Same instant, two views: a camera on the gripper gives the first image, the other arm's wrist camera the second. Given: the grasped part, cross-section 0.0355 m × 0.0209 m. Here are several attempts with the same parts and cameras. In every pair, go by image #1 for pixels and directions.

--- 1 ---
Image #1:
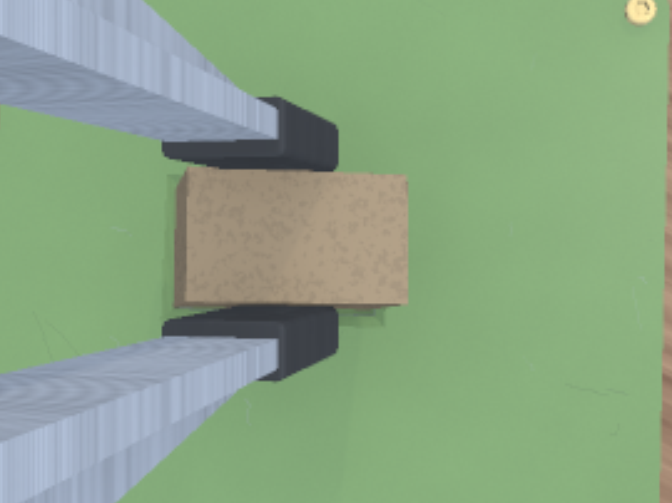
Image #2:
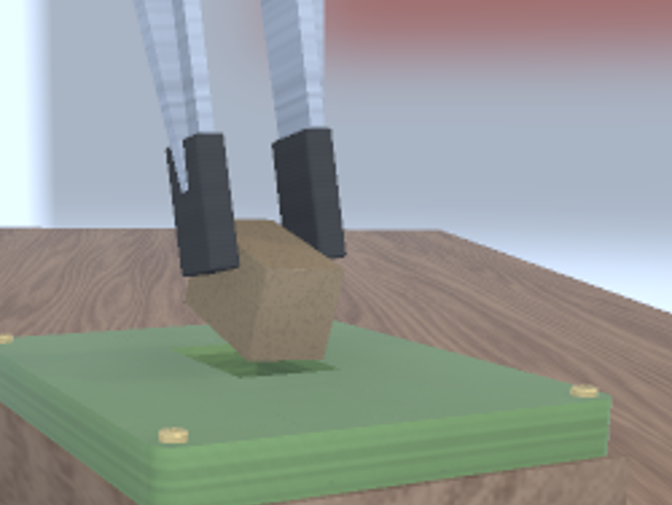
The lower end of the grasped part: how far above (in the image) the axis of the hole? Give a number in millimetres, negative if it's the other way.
0
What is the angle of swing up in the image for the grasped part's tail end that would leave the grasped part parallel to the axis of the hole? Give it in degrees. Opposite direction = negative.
-3
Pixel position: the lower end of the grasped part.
[273, 250]

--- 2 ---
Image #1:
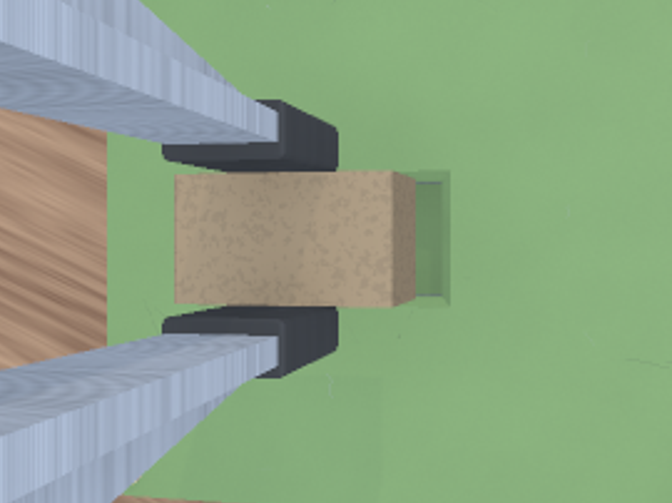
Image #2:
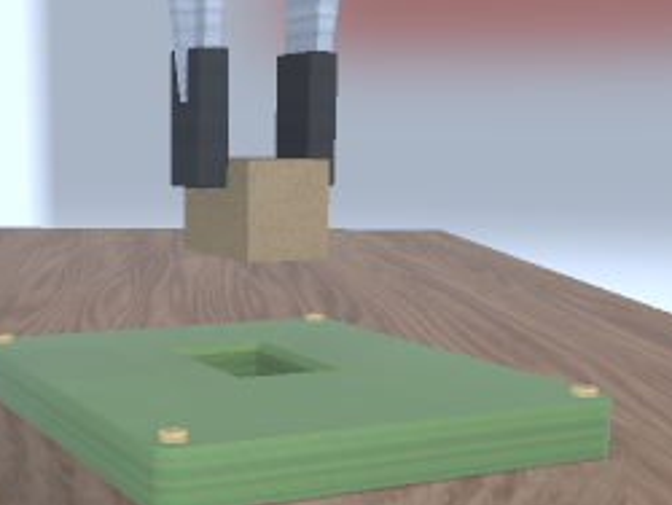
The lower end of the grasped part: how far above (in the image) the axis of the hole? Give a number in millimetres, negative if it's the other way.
0
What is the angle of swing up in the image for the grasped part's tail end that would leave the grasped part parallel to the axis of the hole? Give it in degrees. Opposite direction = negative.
0
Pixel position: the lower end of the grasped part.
[316, 239]
